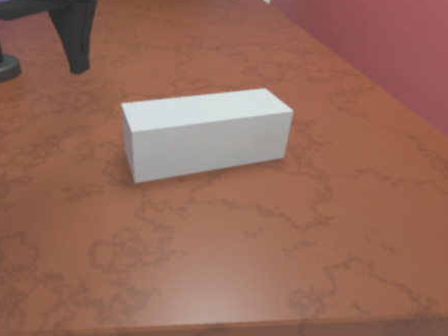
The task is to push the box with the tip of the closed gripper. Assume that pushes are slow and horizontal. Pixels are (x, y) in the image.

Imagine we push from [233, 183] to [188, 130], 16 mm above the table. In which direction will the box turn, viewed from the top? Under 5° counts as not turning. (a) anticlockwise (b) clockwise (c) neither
b
